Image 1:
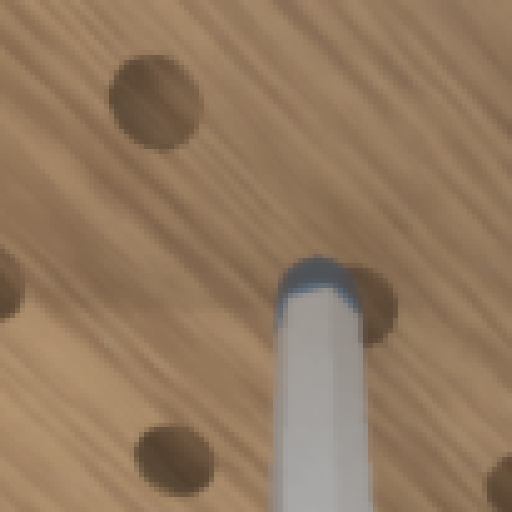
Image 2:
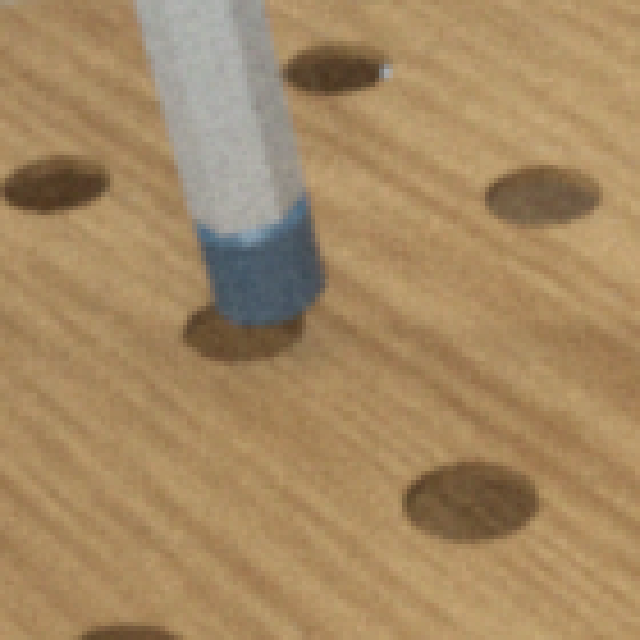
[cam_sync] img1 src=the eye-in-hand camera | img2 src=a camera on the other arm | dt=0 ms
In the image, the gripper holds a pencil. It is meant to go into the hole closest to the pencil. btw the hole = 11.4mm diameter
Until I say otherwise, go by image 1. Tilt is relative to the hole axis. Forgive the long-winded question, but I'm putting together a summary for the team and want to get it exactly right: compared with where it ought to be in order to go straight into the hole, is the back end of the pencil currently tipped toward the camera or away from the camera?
Toward
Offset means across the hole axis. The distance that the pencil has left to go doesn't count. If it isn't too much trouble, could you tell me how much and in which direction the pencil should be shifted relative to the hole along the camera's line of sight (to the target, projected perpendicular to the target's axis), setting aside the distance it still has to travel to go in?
2.9 mm away from the camera
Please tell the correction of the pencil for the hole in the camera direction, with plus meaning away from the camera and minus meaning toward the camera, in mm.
+2.9 mm
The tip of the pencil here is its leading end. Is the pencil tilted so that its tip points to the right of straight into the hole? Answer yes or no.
no
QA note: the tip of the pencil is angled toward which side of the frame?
Left
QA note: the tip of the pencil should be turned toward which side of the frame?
Right
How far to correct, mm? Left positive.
-4.7 mm
